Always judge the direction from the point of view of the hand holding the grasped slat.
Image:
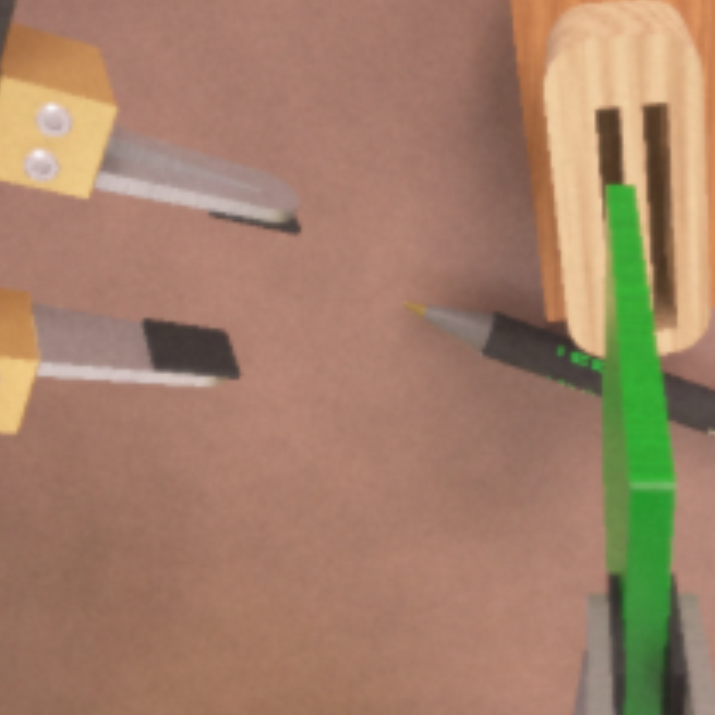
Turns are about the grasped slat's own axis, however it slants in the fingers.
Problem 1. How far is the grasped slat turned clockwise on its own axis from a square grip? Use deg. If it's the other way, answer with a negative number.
0
